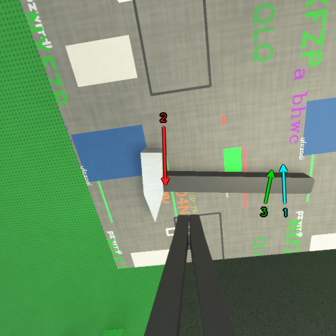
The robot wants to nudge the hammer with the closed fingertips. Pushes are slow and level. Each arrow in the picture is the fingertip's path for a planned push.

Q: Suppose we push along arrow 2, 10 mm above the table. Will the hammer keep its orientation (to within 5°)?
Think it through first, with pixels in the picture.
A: The push goes from (163, 127) to (165, 183).
In the picture, it goes mostly down.
The center of mass is at (164, 179).
The push's line passes through the center of mass.
Pushing down, through the center of mass, slides it with almost no turn.
Answer: Yes
